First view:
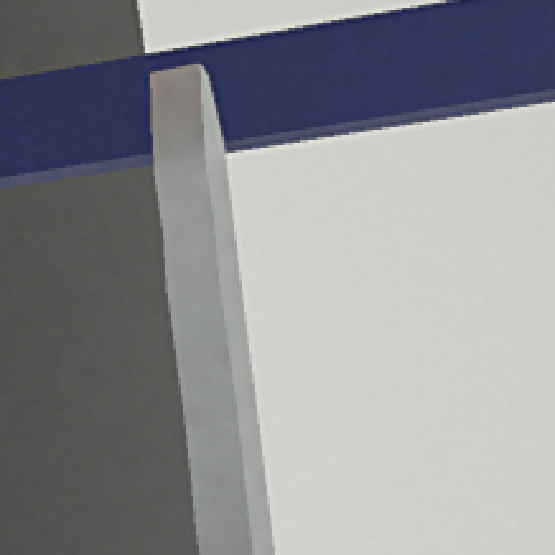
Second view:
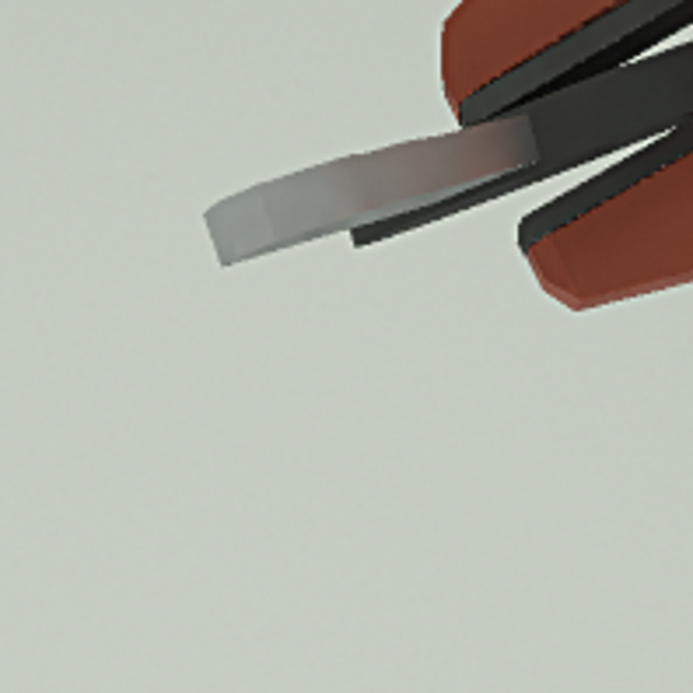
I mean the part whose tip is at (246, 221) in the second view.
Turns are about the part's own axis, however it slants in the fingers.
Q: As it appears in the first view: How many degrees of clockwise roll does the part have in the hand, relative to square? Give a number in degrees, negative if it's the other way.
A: -10
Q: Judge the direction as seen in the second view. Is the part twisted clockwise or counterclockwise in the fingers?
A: clockwise
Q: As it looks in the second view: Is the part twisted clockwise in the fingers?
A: yes
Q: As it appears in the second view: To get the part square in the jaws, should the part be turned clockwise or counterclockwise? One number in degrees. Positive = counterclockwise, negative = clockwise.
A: +10
